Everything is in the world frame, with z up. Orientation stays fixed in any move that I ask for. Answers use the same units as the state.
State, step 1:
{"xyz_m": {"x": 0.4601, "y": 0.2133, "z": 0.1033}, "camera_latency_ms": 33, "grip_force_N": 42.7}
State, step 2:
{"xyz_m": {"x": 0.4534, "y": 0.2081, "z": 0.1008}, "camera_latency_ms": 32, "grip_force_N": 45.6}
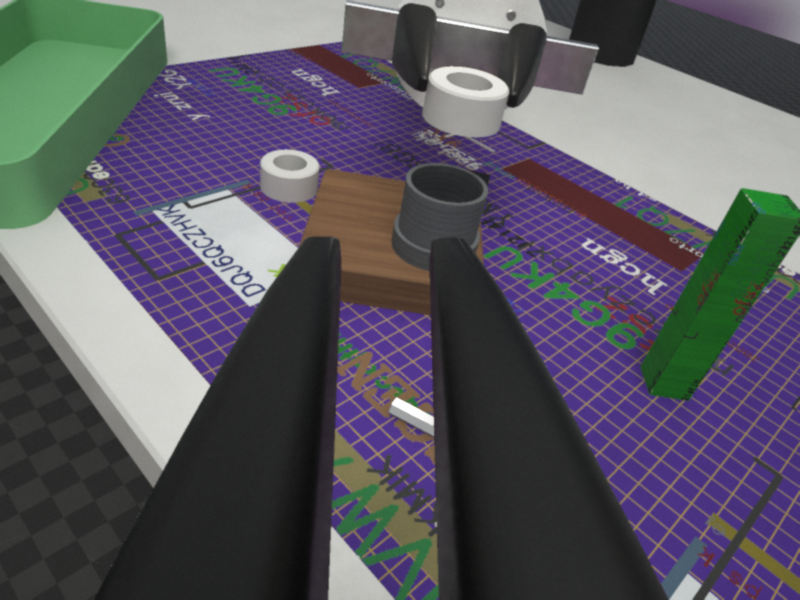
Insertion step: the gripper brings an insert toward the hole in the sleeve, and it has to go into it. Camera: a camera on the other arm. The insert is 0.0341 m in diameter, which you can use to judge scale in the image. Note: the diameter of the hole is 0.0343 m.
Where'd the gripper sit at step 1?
{"x": 0.4601, "y": 0.2133, "z": 0.1033}
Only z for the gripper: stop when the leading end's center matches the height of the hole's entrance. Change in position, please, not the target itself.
{"x": 0.0000, "y": 0.0000, "z": -0.0313}
